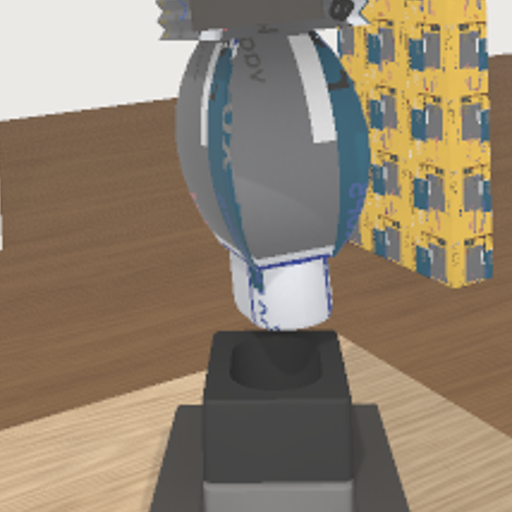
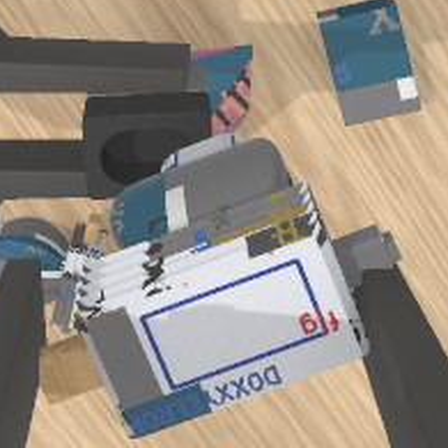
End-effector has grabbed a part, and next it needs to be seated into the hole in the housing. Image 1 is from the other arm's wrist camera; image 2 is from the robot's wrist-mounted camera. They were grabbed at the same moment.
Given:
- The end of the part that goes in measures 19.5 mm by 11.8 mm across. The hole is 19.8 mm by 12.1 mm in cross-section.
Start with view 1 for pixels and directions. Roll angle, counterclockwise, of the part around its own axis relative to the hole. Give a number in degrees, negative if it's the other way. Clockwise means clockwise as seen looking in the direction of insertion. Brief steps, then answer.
Across its tip, its midline runs from (246, 316) to (318, 302)
Matched to the hole, that would run from (244, 313) to (320, 305)
So it's rolled about 19° counterclockwise
Answer: 19

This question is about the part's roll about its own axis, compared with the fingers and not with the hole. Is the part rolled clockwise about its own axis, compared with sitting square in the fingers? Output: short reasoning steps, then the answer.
Across its tip, its midline runs from (246, 316) to (318, 302)
Square in the fingers, that would run from (244, 313) to (320, 305)
So it's rolled about 19° counterclockwise
Answer: No

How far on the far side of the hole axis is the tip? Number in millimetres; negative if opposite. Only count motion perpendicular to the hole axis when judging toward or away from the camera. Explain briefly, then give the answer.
View 1: tip at (282, 309), hole at (275, 361)
View 2: tip at (207, 168), hole at (148, 157)
Let g be the gap along the axis, d the offset away from view 1's camera, and s the offset to the right in view 1
s ≈ 1.1 mm
In view 1 it looks 7.1 mm out along the axis: 0.94 g + 0.34 d = 7.1
In view 2 it looks 11.7 mm across the axis (right is positive): 1.0 d + 0.07 s = 11.7
Solving: g = 3.3 mm, d = 11.6 mm
Answer: 11.6

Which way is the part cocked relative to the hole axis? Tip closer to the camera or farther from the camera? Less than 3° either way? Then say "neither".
neither

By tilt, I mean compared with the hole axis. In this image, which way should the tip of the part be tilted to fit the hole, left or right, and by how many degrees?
Left, 5 degrees

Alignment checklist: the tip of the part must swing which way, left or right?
left
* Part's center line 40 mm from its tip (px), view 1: (255, 39)
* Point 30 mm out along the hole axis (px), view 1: (271, 138)
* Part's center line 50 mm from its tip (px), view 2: (221, 318)
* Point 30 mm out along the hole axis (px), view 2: (146, 245)
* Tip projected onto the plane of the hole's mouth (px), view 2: (207, 159)
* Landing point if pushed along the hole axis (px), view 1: (283, 332)

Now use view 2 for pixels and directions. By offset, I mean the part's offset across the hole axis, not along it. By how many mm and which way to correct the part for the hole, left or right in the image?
11.7 mm left

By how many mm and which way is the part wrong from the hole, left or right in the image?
11.7 mm right
